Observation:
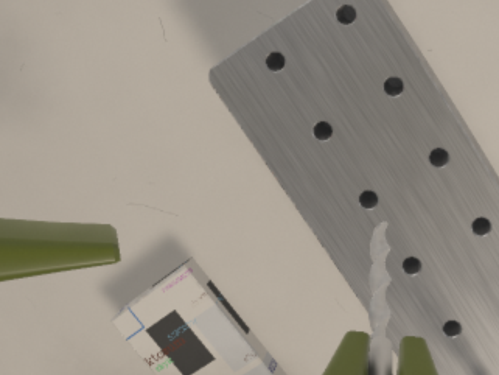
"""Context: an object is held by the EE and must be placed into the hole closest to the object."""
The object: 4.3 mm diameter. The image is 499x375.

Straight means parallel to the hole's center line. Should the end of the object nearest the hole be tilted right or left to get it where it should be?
right
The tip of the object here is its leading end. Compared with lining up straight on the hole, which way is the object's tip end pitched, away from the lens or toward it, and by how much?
Toward the lens, 12°
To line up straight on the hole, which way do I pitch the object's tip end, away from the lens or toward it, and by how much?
Away from the lens, 12°
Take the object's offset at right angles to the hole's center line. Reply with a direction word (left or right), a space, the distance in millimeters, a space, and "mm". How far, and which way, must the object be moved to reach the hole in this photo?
left 4.2 mm
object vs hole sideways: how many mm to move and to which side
4.2 mm, left
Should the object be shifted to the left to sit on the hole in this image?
Yes
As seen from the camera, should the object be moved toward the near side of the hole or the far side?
far
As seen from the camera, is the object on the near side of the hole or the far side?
near
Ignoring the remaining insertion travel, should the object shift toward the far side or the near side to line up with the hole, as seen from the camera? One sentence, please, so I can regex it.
It should shift toward the far side.
